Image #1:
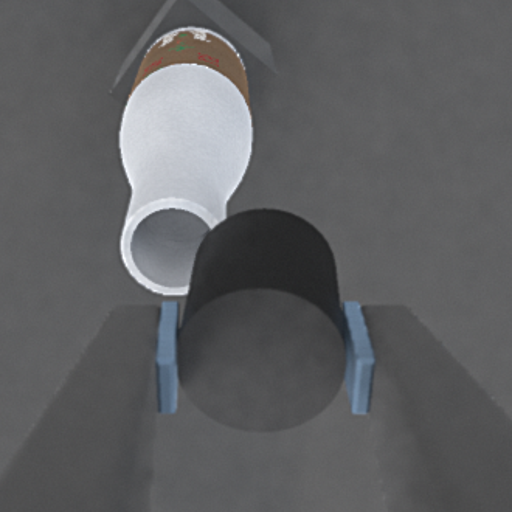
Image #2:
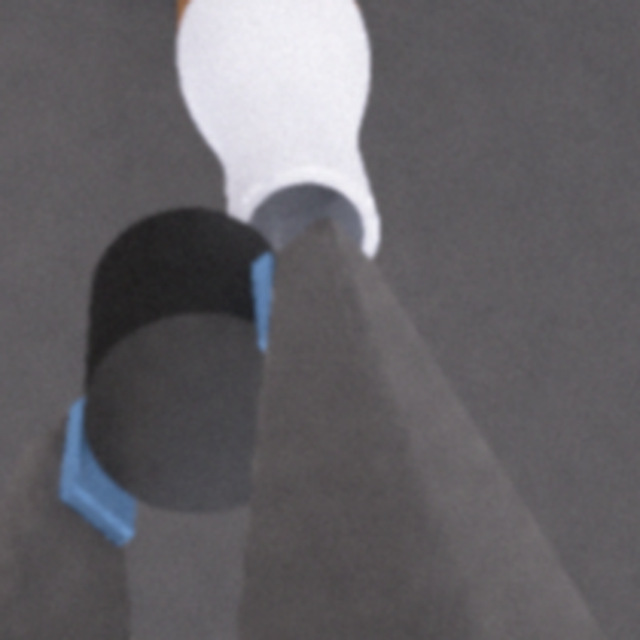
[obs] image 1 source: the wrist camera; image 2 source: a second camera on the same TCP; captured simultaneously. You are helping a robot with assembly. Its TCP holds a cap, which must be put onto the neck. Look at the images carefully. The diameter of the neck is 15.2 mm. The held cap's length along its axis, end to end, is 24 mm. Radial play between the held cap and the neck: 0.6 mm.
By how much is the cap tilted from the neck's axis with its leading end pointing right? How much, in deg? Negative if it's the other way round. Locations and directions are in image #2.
-2.2
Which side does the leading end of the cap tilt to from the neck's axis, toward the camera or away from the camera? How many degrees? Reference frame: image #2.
3.3° away
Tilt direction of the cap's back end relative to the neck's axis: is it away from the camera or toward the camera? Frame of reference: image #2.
toward
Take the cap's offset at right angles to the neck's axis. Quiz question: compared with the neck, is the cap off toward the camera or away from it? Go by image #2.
Away from it
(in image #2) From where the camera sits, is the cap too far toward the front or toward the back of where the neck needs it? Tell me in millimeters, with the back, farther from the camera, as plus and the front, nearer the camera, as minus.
+5.0 mm
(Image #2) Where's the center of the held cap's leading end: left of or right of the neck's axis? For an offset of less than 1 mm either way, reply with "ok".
left
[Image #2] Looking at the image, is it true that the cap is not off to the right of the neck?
Yes
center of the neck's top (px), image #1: (173, 249)
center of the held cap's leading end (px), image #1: (264, 274)
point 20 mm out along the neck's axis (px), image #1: (165, 316)
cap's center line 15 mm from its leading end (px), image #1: (261, 327)
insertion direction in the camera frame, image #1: [0.00, -0.53, 0.85]
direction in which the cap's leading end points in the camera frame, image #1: [0.07, -0.55, 0.83]
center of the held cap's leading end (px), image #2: (189, 297)
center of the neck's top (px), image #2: (304, 236)
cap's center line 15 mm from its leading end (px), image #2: (195, 368)
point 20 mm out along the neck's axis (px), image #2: (323, 339)
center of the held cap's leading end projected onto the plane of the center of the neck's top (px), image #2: (189, 290)
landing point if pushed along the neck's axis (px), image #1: (263, 269)
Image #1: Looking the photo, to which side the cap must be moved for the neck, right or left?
Left
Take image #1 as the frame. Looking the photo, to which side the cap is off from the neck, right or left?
Right
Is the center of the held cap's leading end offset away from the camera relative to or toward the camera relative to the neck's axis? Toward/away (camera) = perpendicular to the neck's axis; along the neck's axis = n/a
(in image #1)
away
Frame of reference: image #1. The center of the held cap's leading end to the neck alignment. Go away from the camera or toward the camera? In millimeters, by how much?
3.3 mm toward
